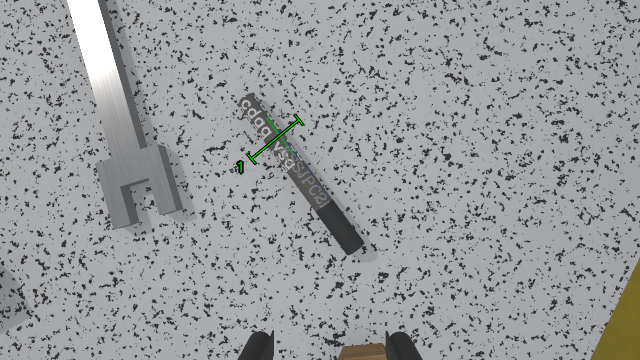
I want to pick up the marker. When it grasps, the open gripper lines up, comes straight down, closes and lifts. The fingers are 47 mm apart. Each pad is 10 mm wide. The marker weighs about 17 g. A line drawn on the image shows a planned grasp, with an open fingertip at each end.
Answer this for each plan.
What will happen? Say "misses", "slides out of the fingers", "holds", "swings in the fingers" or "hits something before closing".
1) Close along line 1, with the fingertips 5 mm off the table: holds
